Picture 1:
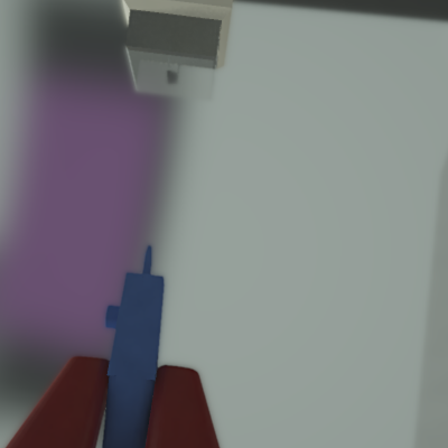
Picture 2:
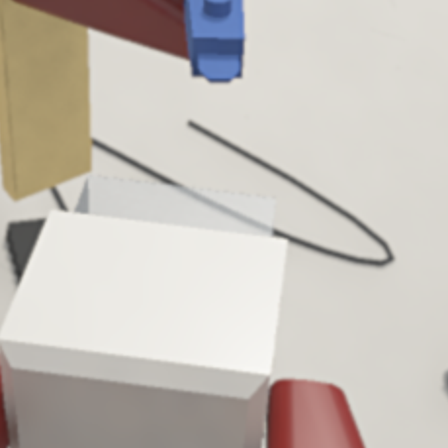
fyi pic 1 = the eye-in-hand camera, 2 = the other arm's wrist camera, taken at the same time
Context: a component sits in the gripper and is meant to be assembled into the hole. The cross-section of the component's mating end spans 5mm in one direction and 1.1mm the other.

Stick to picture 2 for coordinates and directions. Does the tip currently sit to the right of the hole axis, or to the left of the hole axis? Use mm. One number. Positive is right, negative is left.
0

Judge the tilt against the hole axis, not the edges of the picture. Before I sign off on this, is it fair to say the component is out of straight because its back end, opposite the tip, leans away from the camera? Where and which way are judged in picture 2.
Yes

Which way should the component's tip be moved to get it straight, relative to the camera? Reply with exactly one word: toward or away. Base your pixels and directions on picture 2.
away

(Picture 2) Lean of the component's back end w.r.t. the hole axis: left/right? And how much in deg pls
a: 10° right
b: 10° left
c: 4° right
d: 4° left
b

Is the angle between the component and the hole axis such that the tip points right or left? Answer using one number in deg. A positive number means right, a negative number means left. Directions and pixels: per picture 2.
10
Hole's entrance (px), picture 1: (172, 77)
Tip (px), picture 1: (150, 247)
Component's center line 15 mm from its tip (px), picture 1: (137, 341)
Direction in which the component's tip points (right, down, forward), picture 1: [0.10, -0.95, 0.29]
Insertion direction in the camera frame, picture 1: [0.12, -0.99, 0.11]
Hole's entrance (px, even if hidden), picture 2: (180, 238)
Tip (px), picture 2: (219, 81)
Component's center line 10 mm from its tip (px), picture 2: (216, 38)
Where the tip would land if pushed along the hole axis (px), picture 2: (180, 238)
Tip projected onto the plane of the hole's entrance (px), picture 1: (172, 77)
